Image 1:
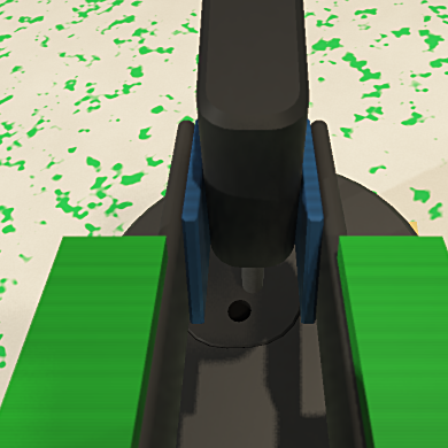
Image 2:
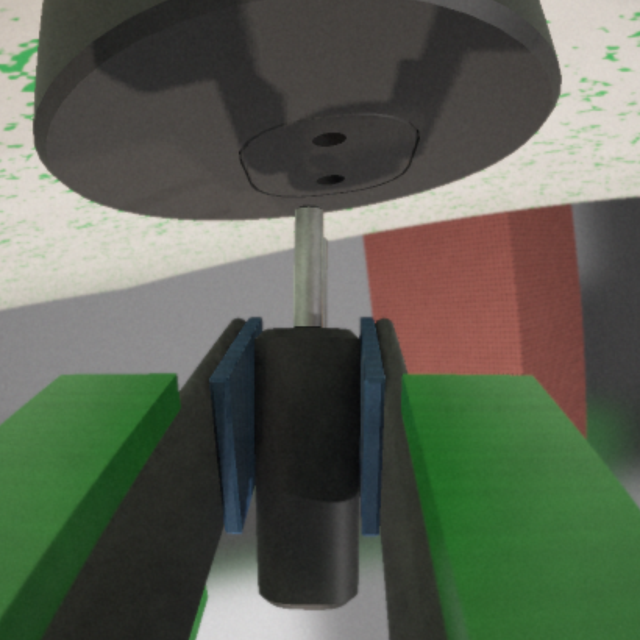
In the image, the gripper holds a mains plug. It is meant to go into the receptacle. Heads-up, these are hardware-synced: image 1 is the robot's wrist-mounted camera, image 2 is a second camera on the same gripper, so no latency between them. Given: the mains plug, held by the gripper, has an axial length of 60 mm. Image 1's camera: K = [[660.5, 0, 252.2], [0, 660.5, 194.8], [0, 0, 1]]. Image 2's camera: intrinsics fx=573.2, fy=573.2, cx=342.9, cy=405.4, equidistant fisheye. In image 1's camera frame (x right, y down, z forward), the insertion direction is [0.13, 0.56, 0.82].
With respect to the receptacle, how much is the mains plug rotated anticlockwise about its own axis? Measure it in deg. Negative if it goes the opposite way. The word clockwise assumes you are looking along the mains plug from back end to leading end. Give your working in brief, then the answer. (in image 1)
Across its leading end, its midline runs from (243, 245) to (262, 245)
Matched to the receptacle, that would run from (243, 245) to (262, 246)
So it's rolled about 1° anticlockwise
Final answer: 1
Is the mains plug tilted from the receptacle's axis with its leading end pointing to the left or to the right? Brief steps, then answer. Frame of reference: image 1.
Leading end at (252, 245)
50 mm back along its center line: (252, 85)
If it were straight, that would be at (211, 88)
The difference has a component of 40.4 px to the right
At about 6.38 px/mm, that's 40.4 / 6.38 = 6.3 mm
Its back end leans asin(6.3 / 50) = 7° that way, so its leading end points to the left
Final answer: left
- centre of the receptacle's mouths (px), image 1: (240, 272)
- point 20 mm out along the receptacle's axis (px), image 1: (226, 228)
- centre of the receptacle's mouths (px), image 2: (330, 161)
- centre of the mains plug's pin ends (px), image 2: (312, 224)
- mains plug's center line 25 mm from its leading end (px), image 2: (311, 372)
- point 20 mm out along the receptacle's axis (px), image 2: (344, 273)
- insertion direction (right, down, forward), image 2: [-0.12, -0.99, -0.05]
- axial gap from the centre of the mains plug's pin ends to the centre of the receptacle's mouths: 10.6 mm
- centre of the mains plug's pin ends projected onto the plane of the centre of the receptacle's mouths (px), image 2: (305, 166)
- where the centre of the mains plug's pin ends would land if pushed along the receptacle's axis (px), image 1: (258, 268)
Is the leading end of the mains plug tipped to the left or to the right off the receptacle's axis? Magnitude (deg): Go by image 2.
7° right
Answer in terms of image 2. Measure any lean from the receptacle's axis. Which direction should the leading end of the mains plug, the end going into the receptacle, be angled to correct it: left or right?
left
